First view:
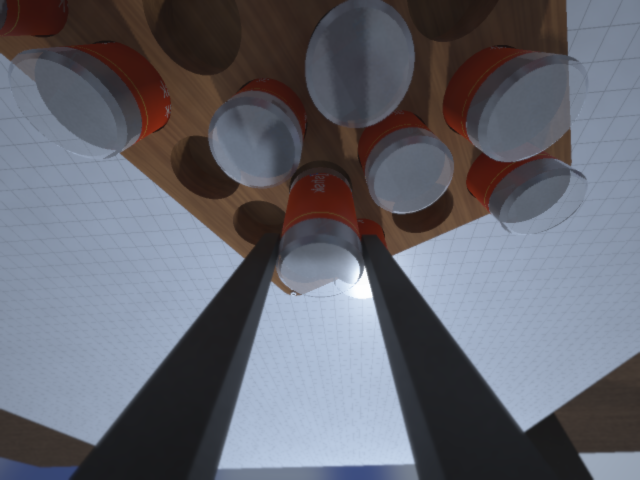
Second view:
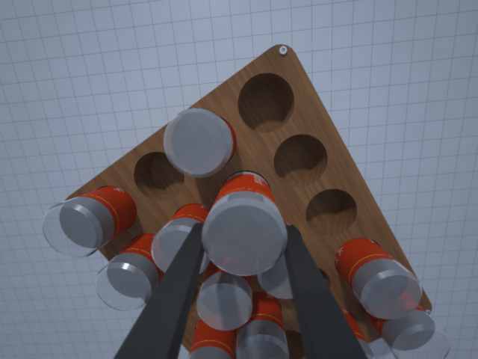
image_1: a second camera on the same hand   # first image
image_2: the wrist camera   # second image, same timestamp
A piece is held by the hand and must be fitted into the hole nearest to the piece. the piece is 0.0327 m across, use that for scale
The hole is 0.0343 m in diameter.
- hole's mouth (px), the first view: (320, 191)
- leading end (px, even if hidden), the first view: (320, 194)
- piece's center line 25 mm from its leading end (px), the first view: (320, 221)
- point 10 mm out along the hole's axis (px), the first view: (320, 200)
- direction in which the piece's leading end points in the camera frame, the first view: [-0.01, -0.64, 0.77]
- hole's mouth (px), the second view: (245, 195)
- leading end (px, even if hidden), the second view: (245, 195)
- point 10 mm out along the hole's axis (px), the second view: (245, 200)
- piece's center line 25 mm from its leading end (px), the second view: (245, 209)
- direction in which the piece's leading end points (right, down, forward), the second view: [0.03, -0.22, 0.98]
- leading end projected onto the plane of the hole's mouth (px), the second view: (245, 194)
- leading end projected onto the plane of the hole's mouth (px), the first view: (320, 192)
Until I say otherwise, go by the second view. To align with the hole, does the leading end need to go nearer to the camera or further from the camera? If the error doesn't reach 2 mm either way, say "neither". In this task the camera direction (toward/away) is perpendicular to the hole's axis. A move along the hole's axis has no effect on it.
neither
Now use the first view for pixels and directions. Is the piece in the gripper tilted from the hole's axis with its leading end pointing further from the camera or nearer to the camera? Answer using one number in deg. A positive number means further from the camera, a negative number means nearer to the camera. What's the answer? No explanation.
0
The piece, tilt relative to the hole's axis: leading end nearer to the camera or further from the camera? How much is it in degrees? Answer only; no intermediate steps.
0°
